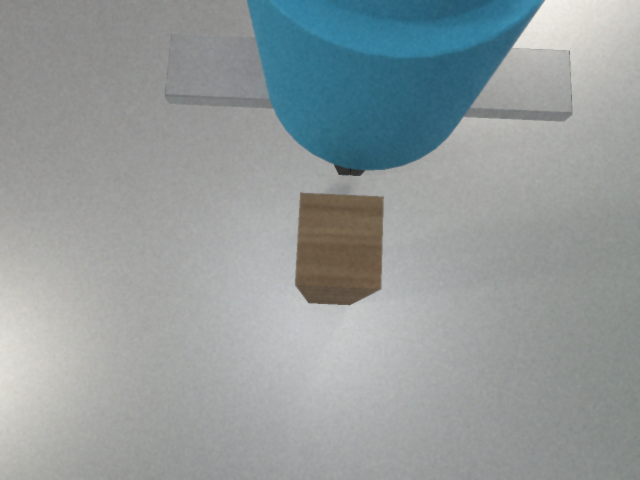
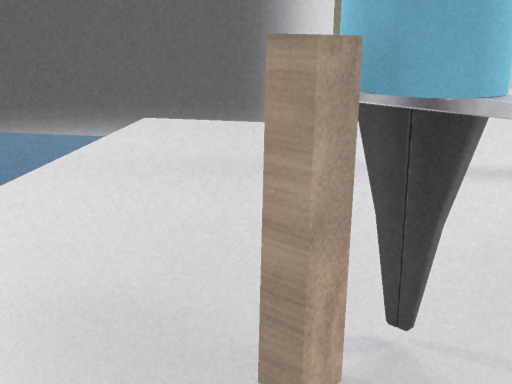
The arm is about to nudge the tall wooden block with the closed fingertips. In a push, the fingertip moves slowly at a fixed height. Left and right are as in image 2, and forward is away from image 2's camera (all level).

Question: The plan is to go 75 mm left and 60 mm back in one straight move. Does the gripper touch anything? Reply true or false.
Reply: true
